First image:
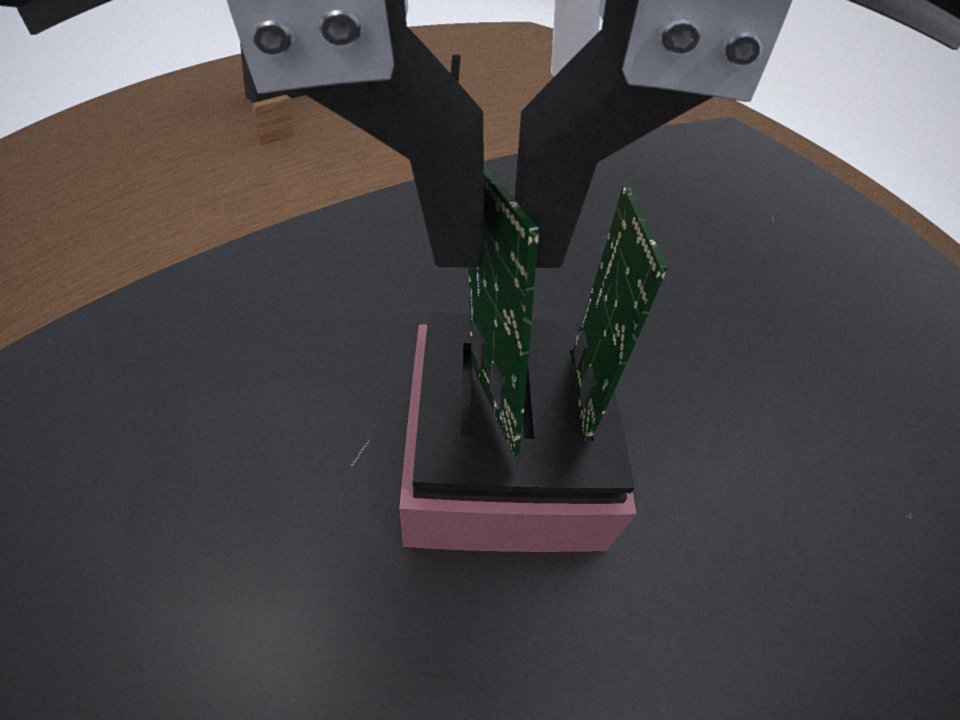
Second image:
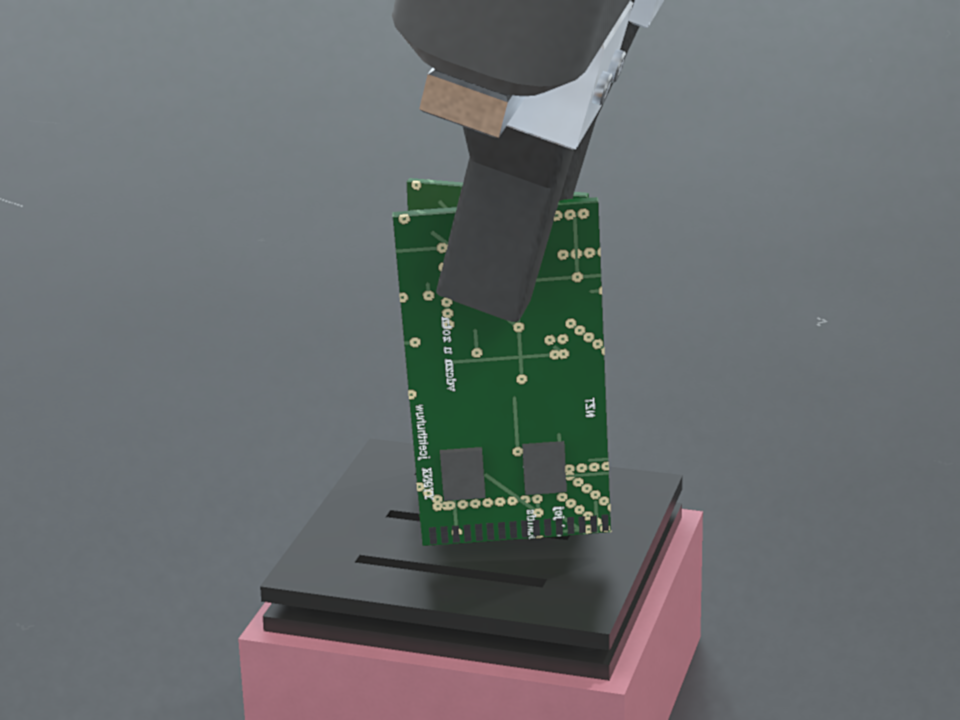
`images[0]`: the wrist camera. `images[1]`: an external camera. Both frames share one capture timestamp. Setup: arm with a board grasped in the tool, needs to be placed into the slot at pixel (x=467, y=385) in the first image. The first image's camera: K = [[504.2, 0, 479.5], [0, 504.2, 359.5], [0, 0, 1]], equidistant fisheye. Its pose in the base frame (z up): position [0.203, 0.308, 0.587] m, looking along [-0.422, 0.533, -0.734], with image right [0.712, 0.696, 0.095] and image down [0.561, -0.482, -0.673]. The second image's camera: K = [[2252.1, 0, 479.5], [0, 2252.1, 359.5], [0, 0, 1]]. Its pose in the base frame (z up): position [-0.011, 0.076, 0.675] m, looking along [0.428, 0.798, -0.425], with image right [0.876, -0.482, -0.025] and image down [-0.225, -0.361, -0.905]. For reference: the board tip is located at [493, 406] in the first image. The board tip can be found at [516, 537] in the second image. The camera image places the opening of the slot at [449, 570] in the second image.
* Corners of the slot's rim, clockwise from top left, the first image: [463, 342], [472, 343], [471, 436], [460, 435]
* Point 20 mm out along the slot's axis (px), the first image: [473, 336]
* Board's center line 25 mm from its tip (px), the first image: [494, 340]
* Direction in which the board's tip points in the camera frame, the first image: [0.01, 0.68, 0.73]
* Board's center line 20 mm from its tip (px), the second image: [510, 441]
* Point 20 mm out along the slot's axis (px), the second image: [446, 469]
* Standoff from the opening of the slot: 4 mm
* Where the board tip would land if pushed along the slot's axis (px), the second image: [517, 558]
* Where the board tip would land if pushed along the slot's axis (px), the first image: [492, 416]

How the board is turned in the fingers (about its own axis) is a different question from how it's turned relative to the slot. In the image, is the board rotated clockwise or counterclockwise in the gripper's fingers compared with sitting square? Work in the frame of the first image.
counterclockwise

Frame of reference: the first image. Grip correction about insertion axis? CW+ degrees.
+19°

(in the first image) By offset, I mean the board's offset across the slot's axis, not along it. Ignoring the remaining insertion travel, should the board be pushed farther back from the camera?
Yes.

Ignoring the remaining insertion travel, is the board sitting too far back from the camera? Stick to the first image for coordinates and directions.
No.

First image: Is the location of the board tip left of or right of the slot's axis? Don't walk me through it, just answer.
Right

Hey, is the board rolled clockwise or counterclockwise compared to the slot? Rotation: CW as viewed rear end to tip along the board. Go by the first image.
Counterclockwise

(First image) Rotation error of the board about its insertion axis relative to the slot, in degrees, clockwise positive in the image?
-19
